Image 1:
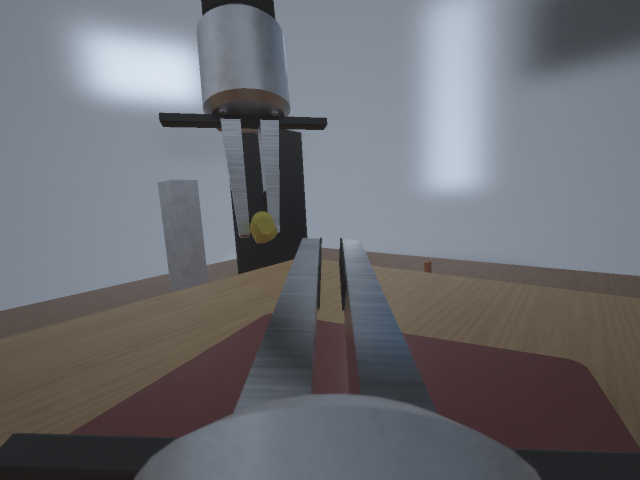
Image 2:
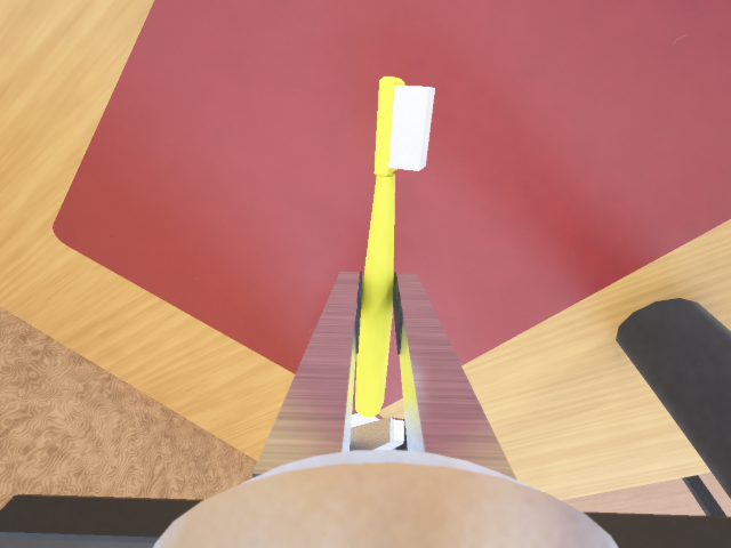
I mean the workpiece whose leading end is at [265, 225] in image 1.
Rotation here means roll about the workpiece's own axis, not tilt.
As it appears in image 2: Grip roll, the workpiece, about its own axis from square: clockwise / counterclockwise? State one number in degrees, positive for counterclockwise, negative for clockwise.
-19
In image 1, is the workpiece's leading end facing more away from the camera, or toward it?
Toward
